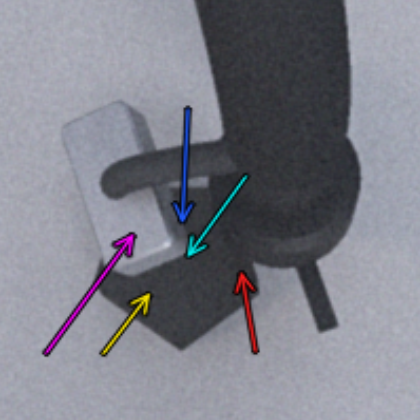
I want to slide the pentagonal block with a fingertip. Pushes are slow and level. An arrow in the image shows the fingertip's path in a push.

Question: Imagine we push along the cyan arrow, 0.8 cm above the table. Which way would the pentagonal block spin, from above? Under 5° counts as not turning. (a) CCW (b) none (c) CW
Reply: b
